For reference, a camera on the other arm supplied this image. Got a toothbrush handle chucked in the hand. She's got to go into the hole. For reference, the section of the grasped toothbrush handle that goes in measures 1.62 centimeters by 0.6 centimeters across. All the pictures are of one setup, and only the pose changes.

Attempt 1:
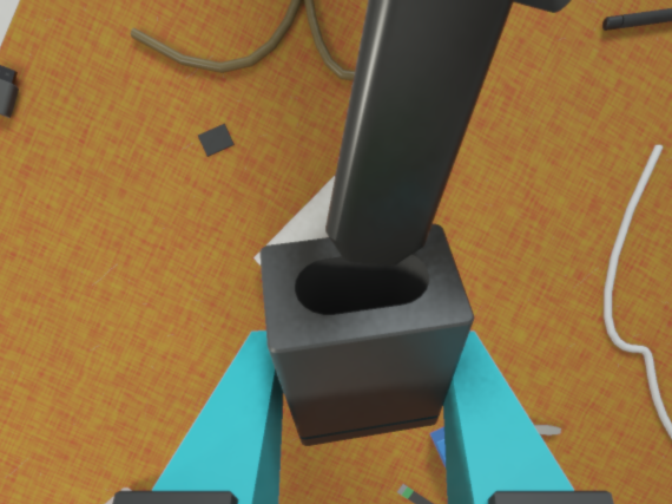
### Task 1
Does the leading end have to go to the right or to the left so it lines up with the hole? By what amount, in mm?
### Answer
1.3 mm left
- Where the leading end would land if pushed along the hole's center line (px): (370, 263)

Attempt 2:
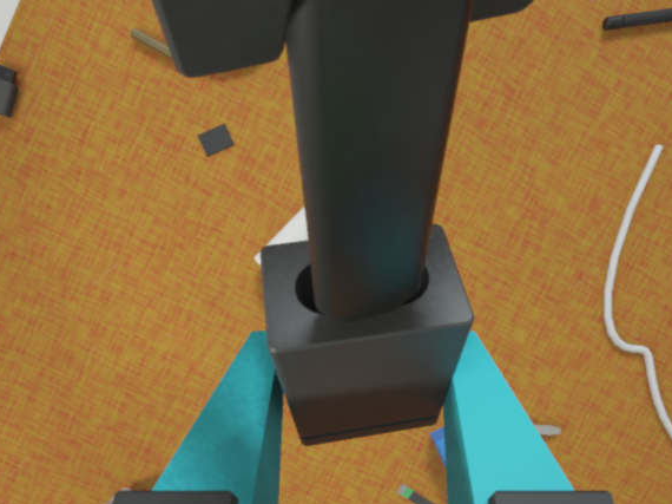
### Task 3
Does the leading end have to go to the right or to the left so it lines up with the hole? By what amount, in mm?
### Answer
0.9 mm left
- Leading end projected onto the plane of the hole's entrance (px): (368, 309)

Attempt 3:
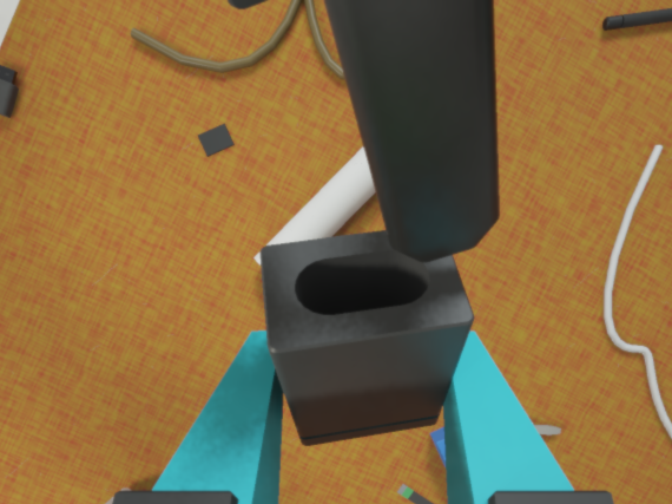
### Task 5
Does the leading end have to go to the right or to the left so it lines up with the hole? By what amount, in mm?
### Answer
12.5 mm left
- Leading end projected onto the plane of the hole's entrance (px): (441, 272)

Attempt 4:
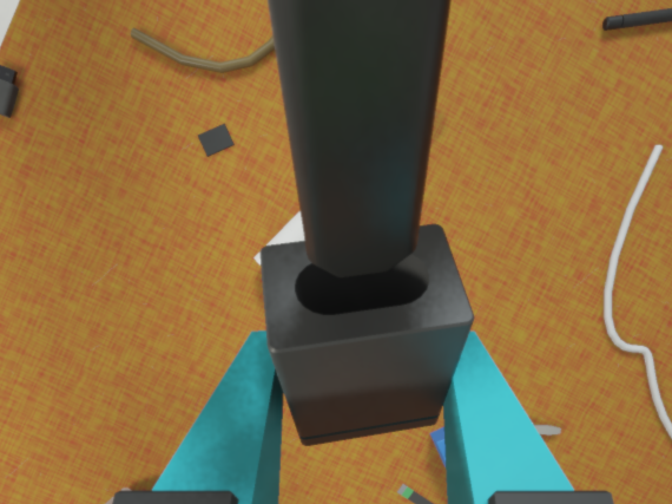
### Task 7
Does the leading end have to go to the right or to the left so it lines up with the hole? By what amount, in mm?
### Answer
0.0 mm
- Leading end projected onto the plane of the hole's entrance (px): (362, 281)
